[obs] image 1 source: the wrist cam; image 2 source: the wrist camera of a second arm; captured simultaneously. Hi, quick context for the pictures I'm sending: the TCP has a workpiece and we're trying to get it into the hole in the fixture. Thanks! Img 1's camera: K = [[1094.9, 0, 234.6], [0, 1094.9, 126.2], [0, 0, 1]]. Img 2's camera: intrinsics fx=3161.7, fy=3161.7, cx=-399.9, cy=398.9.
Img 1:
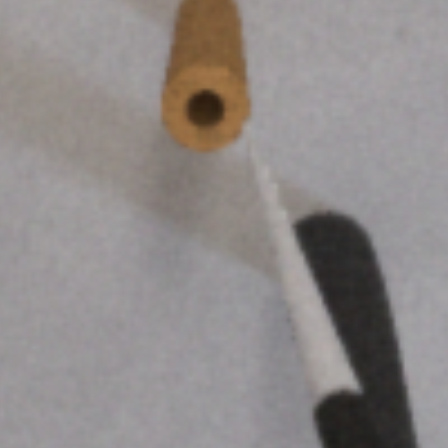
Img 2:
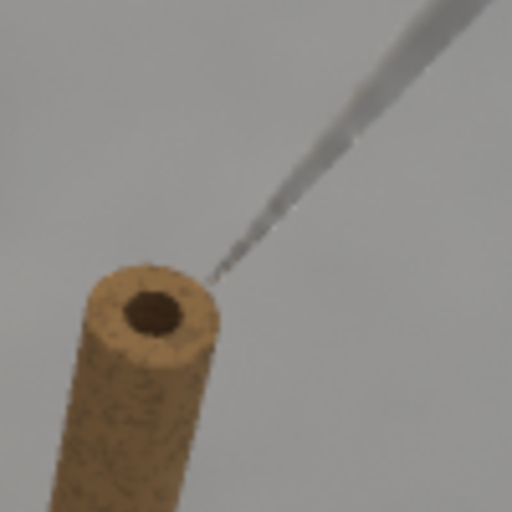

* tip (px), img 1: (244, 125)
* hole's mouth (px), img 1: (205, 109)
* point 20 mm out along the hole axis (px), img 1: (203, 151)
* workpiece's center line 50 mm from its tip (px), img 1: (328, 373)
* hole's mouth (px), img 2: (153, 313)
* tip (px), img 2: (211, 281)
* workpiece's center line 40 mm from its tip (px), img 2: (410, 52)
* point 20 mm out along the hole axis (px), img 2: (181, 179)
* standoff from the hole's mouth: 2.8 mm
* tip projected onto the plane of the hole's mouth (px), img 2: (207, 299)
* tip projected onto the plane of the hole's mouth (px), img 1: (243, 119)
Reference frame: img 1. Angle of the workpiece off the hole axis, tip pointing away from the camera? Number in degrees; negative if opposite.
-16
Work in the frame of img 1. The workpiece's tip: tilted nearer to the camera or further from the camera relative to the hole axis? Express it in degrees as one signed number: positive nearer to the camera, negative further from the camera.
16
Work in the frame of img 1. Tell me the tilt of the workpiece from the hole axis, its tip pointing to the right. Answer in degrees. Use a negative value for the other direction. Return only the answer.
-9
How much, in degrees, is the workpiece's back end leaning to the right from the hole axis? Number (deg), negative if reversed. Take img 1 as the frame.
9
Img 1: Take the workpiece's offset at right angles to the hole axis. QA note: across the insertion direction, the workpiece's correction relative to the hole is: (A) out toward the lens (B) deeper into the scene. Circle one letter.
A
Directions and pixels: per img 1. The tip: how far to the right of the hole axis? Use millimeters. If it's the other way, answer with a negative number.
5.6
